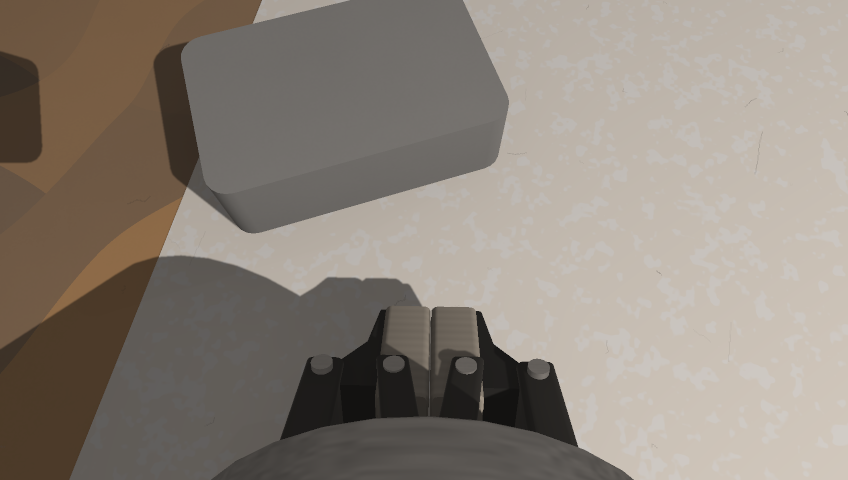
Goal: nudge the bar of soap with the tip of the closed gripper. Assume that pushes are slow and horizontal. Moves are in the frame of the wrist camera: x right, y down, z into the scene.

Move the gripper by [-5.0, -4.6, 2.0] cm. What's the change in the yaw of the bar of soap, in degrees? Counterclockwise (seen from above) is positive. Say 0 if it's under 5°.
-21
